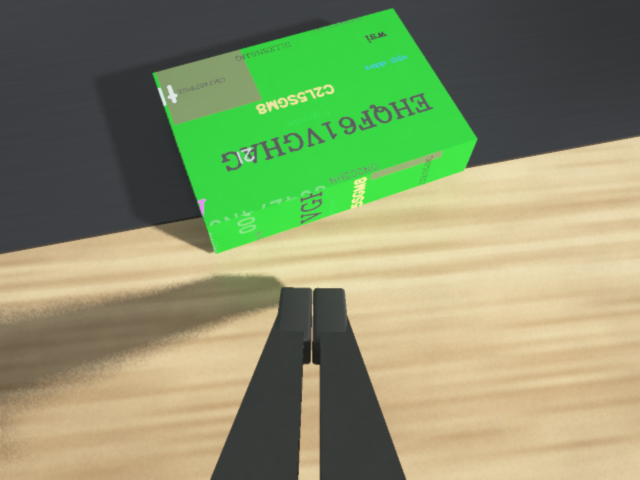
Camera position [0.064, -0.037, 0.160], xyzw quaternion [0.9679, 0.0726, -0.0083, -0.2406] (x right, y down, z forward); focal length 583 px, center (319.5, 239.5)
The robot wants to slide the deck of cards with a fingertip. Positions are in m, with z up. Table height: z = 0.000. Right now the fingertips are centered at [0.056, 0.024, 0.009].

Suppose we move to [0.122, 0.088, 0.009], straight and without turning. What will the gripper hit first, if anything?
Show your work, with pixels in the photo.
Path of the gripper's tip: [312, 298] to [542, 145]
Height above the table: 0.009 m to 0.009 m
Nothing is in the way.
Answer: Nothing
